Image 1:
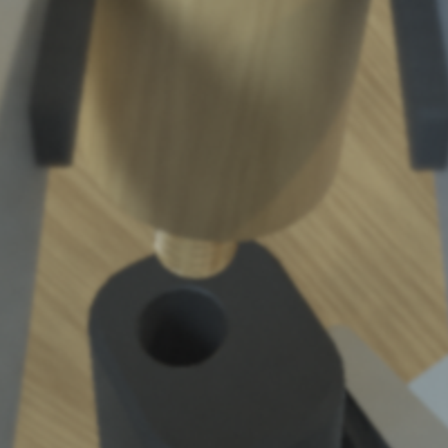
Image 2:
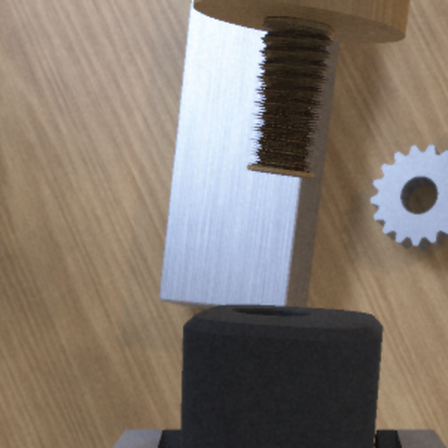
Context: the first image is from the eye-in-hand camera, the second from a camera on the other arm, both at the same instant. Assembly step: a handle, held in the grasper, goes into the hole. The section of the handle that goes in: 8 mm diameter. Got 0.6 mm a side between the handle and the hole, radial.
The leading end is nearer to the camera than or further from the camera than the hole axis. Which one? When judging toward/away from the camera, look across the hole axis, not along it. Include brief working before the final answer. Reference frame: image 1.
Image 1: leading end at [194, 243], hole at [182, 325]
Image 2: leading end at [280, 174], hole at [272, 311]
Let g be the gap along the axis, d the offset away from image 1's camera, and s the offset to the right in image 1
s ≈ 1.4 mm
In image 1 it looks 7.2 mm out along the axis: 0.57 g + 0.82 d - 0.01 s = 7.2
In image 2 it looks 15.3 mm out along the axis: 1.0 g + 0.08 d - 0.05 s = 15.3
Solving: g = 15.5 mm, d = -2.0 mm
Final answer: nearer

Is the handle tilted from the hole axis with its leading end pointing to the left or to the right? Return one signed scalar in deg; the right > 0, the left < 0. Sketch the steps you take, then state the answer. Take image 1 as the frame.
Leading end at [194, 243]
20 mm back along its center line: [217, 97]
If it were straight, that would be at [191, 94]
The difference has a component of 25.5 px to the right
At about 11.68 px/mm, that's 25.5 / 11.68 = 2.2 mm
Its back end leans asin(2.2 / 20) = 6° that way, so its leading end points to the left
Final answer: -6

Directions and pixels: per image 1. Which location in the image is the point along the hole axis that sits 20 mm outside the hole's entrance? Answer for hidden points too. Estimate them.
[178, 196]

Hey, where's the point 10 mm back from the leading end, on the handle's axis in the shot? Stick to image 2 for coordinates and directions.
[292, 78]

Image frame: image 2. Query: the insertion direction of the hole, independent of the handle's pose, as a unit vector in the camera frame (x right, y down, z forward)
[-0.05, 0.97, 0.24]

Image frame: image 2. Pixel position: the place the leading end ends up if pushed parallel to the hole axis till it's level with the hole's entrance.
[273, 313]

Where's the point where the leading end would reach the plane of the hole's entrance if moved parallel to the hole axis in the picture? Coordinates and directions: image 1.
[196, 342]

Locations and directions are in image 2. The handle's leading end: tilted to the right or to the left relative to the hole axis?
left

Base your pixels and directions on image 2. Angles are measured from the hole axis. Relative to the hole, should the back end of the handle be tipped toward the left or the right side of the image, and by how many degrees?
Toward the left side, 5 degrees
